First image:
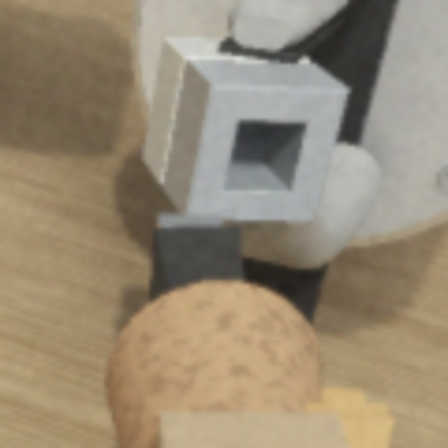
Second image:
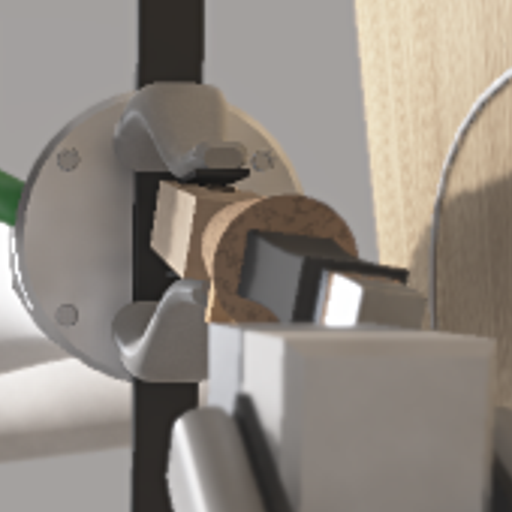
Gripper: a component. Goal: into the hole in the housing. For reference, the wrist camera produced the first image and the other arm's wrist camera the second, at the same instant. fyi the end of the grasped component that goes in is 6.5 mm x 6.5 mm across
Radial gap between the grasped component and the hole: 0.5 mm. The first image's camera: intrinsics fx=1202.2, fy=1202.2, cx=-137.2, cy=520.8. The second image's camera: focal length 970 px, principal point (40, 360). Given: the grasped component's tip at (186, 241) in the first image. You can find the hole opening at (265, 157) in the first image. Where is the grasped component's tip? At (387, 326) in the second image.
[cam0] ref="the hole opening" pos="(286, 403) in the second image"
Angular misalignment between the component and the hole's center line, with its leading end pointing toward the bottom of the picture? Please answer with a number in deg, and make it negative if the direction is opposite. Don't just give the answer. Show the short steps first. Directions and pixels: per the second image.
Leading end at (387, 326)
50 mm back along its center line: (254, 249)
If it were straight, that would be at (248, 309)
The difference has a component of 58.8 px toward the top of the picture
At about 7.1 px/mm, that's 58.8 / 7.1 = 8.3 mm
Its rear end leans asin(8.3 / 50) = 10° that way, so its leading end points toward the bottom of the picture
Final answer: 10

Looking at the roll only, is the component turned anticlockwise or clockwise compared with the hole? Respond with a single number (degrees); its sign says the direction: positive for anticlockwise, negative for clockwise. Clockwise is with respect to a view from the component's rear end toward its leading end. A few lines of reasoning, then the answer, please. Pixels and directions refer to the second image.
Across its leading end, its midline runs from (380, 360) to (395, 292)
Matched to the hole, that would run from (384, 361) to (391, 292)
So it's rolled about 6° anticlockwise
Final answer: 6

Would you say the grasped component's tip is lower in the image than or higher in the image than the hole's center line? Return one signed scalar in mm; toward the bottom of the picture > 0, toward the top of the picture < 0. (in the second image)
-9.0

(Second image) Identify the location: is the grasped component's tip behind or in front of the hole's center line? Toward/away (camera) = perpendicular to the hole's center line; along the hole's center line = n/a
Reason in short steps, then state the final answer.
The second image: leading end at (387, 326), hole at (286, 403)
The first image: leading end at (186, 241), hole at (265, 157)
Let g be the gap along the axis, d the offset away from the second image's camera, and s the offset downward in the second image
s ≈ -9.0 mm
In the second image it looks -5.3 mm out along the axis: 0.31 g - 0.94 d - 0.15 s = -5.3
In the first image it looks 0.7 mm out along the axis: 0.42 g + 0.72 d + 0.55 s = 0.7
Solving: g = 0.8 mm, d = 7.4 mm
Final answer: Behind

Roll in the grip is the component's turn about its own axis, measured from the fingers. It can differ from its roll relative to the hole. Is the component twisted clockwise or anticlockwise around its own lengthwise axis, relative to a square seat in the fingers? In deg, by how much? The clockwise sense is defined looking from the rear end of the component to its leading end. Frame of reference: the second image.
Anticlockwise, 7°
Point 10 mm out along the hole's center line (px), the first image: (294, 187)
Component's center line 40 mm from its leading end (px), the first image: (217, 414)
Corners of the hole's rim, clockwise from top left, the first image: (238, 121), (308, 123), (291, 192), (224, 190)
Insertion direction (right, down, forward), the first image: [-0.01, -0.55, 0.83]
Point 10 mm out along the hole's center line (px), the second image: (257, 390)
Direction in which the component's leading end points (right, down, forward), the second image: [0.03, 0.25, -0.97]
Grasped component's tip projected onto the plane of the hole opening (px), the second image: (390, 327)
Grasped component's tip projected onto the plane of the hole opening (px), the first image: (185, 239)
